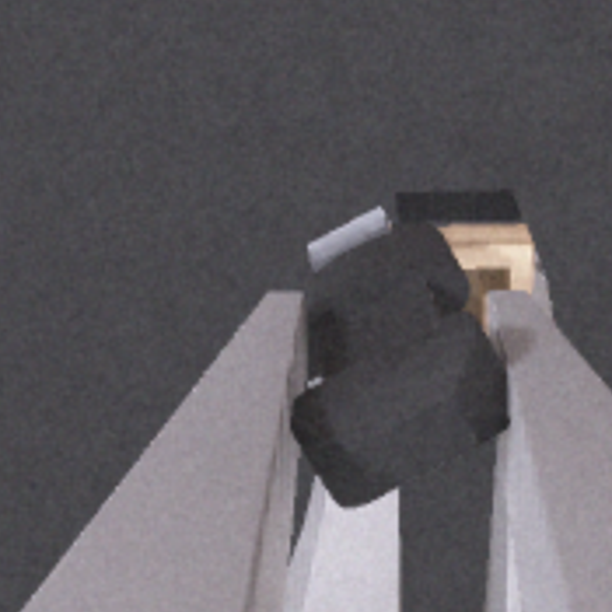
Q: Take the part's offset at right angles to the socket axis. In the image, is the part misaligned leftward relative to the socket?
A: Yes
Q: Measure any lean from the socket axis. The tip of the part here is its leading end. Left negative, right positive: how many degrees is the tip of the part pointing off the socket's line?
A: -4°
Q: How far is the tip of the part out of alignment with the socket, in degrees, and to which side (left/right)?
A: 4 degrees, left
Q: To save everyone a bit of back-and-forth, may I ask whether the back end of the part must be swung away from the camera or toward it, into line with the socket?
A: Away
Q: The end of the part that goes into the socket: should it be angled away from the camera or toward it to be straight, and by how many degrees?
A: Toward the camera, 3°
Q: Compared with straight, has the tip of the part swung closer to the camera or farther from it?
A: farther
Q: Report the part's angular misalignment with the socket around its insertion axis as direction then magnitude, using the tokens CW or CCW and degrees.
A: CCW 27
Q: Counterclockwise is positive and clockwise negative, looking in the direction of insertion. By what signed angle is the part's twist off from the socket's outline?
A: +27°
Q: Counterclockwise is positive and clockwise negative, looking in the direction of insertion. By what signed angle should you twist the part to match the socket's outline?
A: -27°
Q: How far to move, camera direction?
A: 10.2 mm away from the camera.
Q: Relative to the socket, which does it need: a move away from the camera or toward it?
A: away
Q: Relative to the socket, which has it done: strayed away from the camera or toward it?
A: toward
